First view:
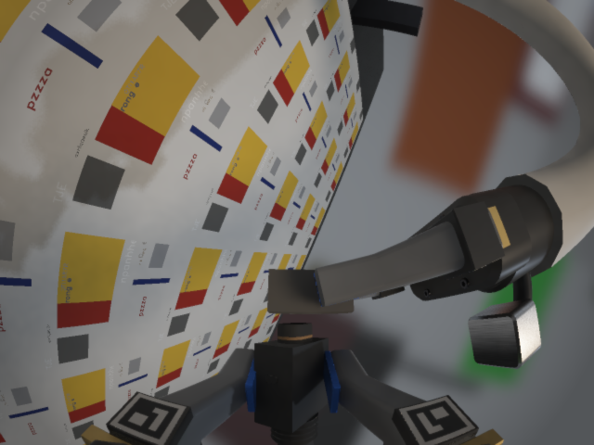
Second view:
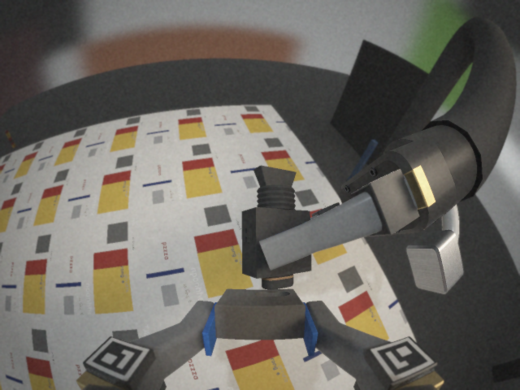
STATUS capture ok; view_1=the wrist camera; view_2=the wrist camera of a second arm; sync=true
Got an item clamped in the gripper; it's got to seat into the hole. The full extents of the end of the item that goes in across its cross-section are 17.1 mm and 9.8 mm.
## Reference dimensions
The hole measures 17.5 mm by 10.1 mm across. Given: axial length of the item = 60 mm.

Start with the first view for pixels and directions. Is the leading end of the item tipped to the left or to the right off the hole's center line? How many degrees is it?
0.0°
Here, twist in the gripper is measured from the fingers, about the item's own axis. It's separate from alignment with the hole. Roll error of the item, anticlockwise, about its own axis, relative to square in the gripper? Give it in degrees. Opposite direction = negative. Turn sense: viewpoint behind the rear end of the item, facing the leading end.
28.7
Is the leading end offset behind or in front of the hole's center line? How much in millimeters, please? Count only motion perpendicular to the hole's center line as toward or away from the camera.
2.6 mm in front
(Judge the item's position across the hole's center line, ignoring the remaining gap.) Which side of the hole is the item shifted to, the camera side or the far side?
The camera side, 2.6 mm.
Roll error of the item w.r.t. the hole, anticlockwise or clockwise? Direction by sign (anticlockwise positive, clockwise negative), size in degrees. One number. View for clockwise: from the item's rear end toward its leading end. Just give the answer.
28.7
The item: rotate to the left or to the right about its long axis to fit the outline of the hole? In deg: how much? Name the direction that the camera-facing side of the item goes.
28.7° right
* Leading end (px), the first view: (295, 323)
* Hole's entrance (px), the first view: (296, 314)
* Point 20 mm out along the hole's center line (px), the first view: (295, 362)
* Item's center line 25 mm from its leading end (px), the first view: (294, 384)
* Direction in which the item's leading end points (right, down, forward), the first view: [0.01, -0.93, 0.37]
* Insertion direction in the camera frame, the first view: [0.01, -0.93, 0.38]
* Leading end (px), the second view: (277, 286)
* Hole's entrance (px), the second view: (272, 293)
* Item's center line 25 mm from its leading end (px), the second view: (277, 237)
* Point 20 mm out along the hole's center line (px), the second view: (272, 255)
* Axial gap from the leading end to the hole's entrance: 3.8 mm
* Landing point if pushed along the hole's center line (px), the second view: (277, 293)
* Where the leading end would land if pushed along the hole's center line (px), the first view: (295, 314)
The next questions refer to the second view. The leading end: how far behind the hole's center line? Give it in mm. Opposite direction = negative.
0.3
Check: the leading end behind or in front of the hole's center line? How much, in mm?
0.3 mm behind
